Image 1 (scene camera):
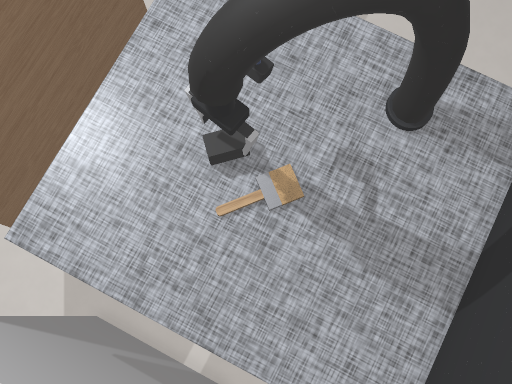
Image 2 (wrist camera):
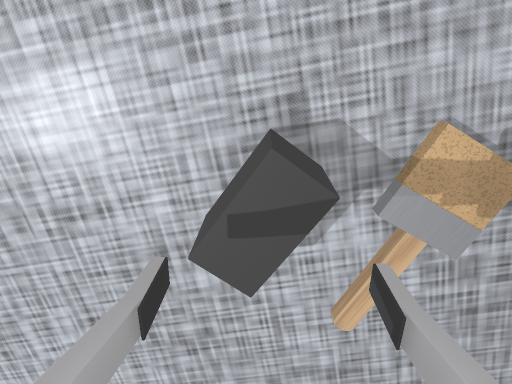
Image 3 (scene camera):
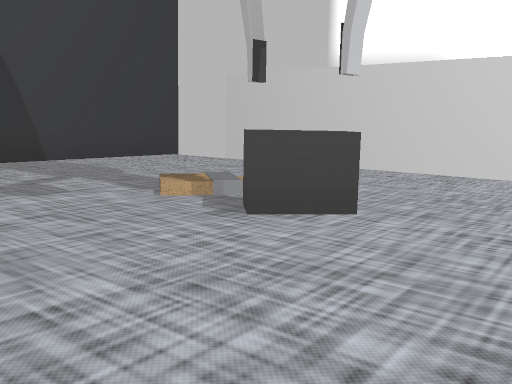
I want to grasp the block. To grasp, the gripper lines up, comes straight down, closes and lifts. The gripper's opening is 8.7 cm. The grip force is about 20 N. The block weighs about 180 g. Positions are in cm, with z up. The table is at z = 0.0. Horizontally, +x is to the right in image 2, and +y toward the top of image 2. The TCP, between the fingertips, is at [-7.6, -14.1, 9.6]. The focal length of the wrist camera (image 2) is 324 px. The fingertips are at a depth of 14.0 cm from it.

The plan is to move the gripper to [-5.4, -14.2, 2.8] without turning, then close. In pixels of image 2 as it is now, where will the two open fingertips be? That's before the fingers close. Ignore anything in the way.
[234, 209] and [373, 213]

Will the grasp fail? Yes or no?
Yes
